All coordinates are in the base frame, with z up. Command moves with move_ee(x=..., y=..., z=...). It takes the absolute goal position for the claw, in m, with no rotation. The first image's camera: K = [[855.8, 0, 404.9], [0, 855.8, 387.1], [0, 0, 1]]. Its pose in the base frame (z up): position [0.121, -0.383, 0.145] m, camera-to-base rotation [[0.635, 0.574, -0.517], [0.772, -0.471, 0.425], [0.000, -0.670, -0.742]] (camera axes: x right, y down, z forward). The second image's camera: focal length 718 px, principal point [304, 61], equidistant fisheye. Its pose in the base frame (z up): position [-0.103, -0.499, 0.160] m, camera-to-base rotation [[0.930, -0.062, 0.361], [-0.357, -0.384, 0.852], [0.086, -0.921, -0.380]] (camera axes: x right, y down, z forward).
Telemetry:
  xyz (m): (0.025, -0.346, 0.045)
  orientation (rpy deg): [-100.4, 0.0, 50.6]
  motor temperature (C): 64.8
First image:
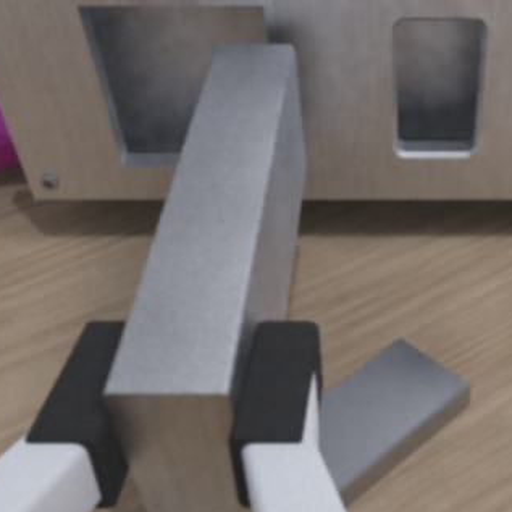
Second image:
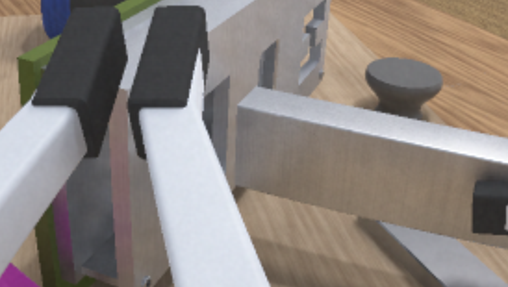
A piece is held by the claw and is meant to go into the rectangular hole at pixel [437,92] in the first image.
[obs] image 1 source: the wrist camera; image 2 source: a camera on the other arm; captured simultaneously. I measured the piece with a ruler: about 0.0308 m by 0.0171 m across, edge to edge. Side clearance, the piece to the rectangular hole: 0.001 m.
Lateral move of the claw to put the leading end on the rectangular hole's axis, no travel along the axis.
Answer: move_ee(x=0.050, y=-0.315, z=0.045)
